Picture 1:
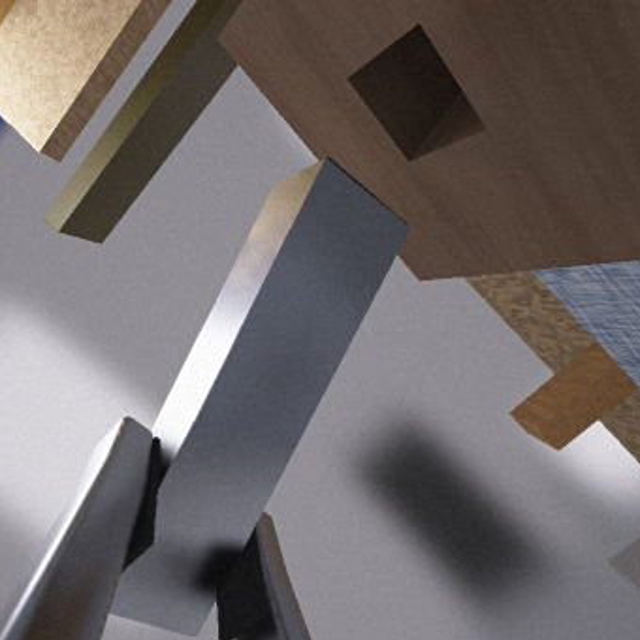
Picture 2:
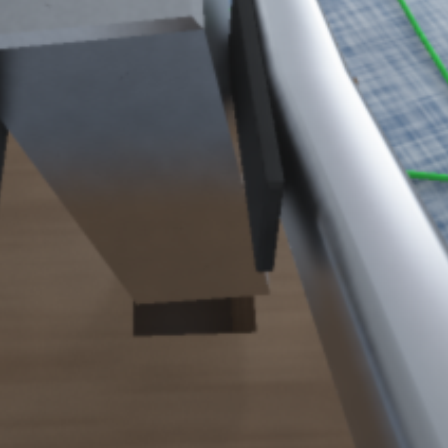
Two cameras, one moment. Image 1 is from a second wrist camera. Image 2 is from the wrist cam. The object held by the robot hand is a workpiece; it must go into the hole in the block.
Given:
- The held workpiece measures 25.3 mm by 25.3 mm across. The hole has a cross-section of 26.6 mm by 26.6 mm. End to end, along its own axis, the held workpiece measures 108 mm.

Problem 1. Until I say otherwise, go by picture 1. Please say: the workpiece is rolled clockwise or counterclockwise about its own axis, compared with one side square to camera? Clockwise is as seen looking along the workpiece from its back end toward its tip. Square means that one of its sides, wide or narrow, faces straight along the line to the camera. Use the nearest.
clockwise

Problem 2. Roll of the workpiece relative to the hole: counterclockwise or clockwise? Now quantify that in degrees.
0 degrees

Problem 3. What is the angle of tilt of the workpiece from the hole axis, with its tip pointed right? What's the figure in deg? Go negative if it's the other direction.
-10

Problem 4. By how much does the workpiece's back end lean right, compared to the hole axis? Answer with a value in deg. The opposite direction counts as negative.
10

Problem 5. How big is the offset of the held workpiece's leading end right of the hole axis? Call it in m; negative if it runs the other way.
0.0003

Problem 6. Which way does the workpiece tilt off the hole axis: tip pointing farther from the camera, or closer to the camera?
closer
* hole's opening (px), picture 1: x=413, y=102
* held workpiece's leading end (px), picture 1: x=340, y=201
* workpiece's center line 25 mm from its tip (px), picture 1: x=291, y=298
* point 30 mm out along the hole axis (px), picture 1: x=338, y=203
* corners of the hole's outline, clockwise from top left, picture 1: x=346, y=78, x=419, y=23, x=487, y=129, x=408, y=161
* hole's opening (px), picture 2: x=192, y=271
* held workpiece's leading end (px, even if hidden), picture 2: x=200, y=233
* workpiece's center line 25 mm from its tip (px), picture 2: x=183, y=191
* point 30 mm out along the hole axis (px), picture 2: x=201, y=231
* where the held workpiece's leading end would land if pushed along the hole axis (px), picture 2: x=192, y=272
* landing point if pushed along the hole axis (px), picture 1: x=414, y=102
